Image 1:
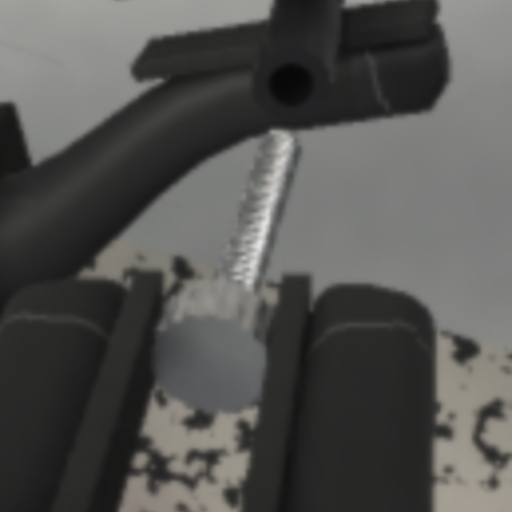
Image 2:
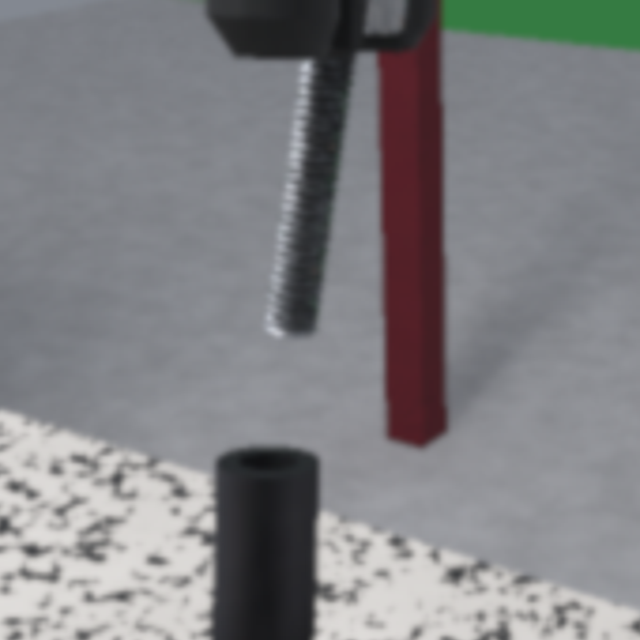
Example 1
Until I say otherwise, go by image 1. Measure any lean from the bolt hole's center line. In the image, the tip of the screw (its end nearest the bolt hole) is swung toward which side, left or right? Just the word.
right

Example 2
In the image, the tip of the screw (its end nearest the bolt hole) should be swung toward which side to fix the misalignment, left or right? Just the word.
left

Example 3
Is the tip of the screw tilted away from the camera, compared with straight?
No

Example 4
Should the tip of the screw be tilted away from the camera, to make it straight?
Yes

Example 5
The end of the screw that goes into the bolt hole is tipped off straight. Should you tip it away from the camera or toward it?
away

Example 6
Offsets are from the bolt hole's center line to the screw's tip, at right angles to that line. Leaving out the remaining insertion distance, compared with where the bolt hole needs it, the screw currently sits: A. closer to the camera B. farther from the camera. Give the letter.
B

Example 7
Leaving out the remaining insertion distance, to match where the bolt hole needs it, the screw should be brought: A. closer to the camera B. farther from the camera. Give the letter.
A

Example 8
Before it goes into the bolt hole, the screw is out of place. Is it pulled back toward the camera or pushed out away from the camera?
Pushed out
